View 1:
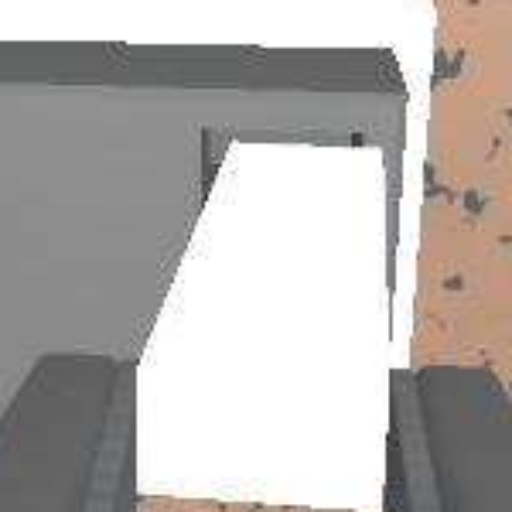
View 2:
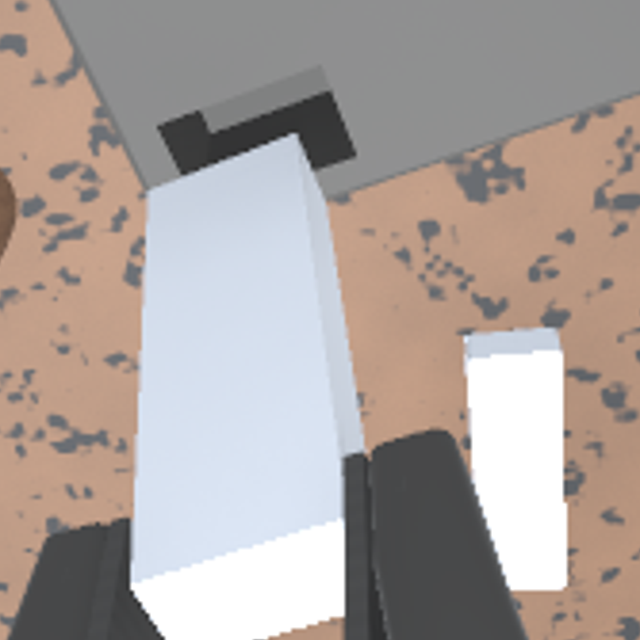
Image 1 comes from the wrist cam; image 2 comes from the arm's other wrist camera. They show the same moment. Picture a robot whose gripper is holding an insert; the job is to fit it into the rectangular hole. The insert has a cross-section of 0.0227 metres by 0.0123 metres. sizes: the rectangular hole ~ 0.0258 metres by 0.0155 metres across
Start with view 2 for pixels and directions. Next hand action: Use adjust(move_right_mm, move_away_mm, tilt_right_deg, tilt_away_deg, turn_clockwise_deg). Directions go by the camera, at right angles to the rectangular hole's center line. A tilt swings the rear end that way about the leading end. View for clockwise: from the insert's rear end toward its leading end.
adjust(2.0, -4.0, -5, -1, 0)
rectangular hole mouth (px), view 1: (281, 176)
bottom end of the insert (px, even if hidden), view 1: (305, 183)
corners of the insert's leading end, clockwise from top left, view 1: (237, 146), (376, 152), (372, 220), (236, 212)
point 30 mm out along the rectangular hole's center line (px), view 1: (280, 251)
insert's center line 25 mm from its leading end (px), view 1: (295, 238)
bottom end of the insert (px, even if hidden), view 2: (237, 194)
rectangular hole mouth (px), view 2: (257, 141)
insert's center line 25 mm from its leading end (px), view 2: (242, 289)
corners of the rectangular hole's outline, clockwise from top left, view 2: (156, 125), (321, 64), (357, 156), (198, 211)
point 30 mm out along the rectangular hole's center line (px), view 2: (246, 242)
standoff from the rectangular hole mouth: 10 mm
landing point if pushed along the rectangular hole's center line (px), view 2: (240, 163)
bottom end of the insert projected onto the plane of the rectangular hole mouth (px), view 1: (304, 162)

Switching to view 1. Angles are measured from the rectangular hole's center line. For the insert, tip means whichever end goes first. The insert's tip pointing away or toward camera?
away

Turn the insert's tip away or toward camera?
toward
